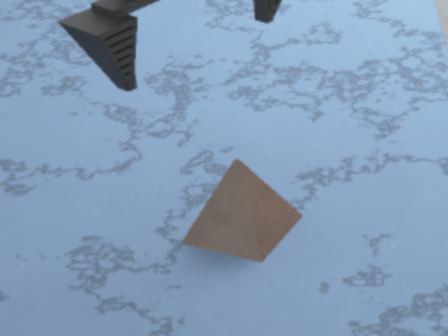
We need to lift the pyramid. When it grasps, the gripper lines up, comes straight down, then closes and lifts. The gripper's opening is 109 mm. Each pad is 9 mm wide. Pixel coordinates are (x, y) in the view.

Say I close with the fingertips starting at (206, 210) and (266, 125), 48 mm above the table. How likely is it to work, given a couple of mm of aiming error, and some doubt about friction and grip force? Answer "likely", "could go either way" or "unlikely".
could go either way
